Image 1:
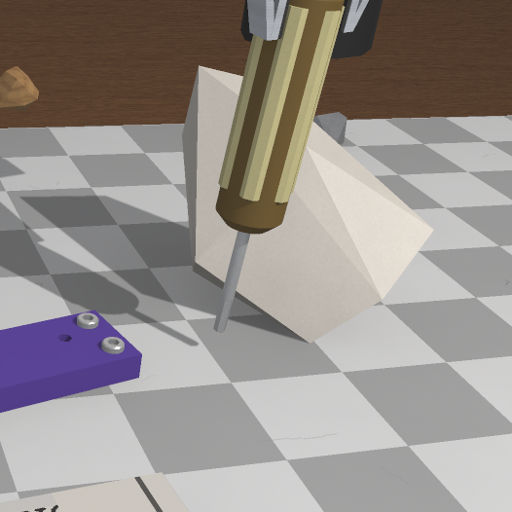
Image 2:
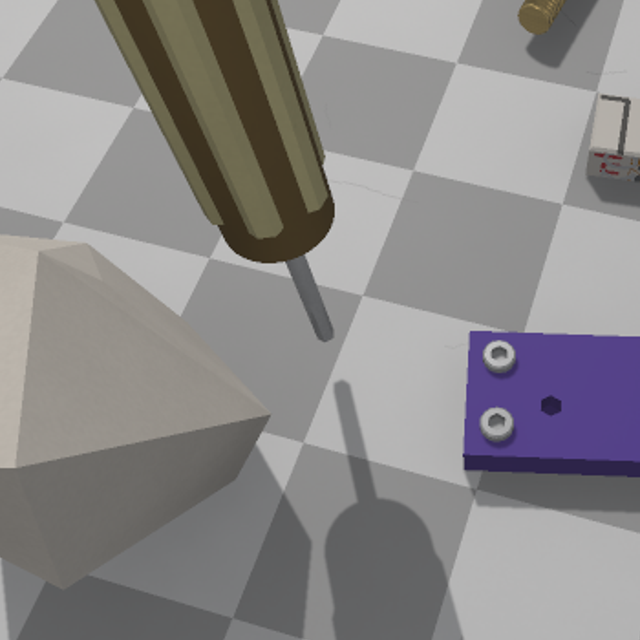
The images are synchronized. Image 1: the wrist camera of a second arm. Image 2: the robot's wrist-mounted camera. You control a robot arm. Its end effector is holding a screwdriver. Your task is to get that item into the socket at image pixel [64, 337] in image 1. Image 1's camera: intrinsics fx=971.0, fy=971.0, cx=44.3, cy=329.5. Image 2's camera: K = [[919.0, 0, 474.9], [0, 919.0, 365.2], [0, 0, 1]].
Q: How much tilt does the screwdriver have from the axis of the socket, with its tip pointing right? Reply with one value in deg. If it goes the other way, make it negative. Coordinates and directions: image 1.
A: -4

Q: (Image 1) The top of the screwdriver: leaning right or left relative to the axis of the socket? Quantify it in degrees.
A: right, 4°

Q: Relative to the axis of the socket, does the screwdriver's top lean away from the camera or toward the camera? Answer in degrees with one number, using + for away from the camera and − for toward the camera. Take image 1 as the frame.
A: 1

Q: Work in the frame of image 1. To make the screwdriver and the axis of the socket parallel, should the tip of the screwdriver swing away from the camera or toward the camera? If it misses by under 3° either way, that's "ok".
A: ok

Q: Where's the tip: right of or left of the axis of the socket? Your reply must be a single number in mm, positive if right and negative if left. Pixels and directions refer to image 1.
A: 39.9

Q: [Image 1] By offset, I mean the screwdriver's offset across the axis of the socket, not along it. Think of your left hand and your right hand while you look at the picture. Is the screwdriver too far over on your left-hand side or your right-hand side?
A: It's too far over on the right-hand side.

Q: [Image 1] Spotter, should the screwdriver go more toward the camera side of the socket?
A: Yes
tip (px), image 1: (219, 329)
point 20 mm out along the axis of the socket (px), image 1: (70, 269)
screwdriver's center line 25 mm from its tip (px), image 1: (240, 246)
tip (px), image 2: (326, 335)
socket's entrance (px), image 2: (550, 405)
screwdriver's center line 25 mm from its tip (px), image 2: (292, 252)
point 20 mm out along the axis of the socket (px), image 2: (560, 350)
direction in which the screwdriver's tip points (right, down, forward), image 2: [0.07, 0.49, 0.87]
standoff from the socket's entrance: 0.2 mm
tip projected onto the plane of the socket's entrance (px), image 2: (326, 335)
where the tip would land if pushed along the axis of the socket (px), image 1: (218, 330)

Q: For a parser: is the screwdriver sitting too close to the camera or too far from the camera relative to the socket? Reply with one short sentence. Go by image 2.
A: It is too far from the camera.

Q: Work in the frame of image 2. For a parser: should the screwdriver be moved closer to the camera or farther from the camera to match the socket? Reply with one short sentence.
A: It should be moved closer to the camera.
